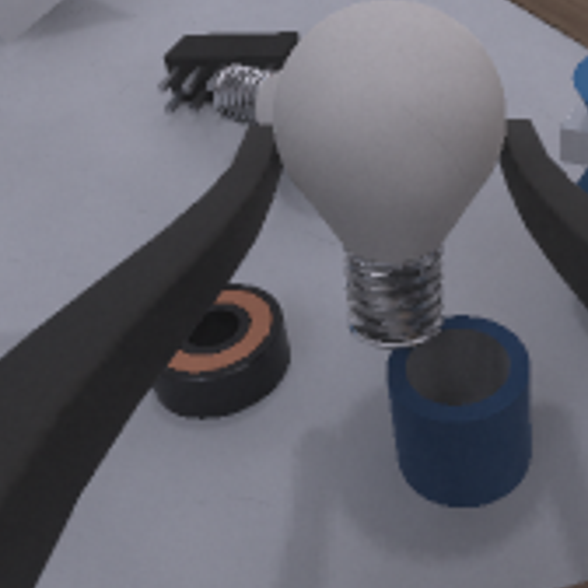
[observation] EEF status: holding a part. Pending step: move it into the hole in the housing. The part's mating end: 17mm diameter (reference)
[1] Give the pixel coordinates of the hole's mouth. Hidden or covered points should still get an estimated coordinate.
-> (457, 364)
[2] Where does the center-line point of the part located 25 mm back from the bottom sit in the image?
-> (392, 194)
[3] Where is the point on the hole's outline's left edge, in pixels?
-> (405, 370)
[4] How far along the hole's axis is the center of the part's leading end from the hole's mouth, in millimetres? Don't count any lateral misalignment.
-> 1.4 mm
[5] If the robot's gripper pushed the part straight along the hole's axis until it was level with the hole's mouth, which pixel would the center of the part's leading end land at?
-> (396, 330)
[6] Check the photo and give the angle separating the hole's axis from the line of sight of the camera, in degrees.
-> 45
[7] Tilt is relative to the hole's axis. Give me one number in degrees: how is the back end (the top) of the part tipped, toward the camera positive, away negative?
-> -9°
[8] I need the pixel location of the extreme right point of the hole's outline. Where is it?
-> (509, 359)
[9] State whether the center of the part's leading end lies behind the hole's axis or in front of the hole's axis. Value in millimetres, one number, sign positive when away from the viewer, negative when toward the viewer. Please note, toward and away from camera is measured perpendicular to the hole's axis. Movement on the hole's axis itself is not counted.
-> 9.9
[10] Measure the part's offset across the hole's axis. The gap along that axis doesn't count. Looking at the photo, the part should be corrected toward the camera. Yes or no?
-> Yes
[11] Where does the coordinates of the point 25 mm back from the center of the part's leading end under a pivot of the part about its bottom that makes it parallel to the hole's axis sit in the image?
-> (380, 206)
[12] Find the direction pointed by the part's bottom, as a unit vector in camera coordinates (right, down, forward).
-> [0.01, 0.93, 0.36]
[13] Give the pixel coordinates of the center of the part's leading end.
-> (395, 323)
